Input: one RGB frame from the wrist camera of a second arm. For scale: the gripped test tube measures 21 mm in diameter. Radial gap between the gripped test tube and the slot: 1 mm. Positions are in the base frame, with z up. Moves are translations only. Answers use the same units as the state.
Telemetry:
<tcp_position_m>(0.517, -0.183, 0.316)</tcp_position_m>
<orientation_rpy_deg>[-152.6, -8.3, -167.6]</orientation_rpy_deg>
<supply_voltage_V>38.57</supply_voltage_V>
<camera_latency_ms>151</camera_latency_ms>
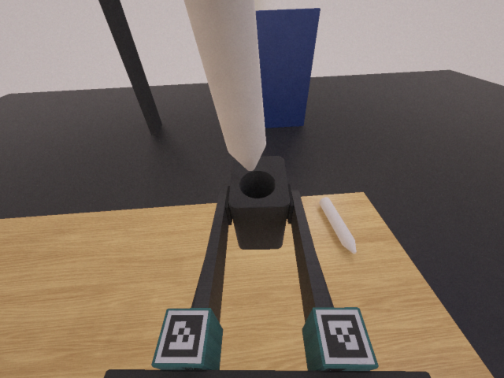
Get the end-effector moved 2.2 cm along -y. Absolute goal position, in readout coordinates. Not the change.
(0.517, -0.205, 0.316)
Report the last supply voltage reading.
38.57 V
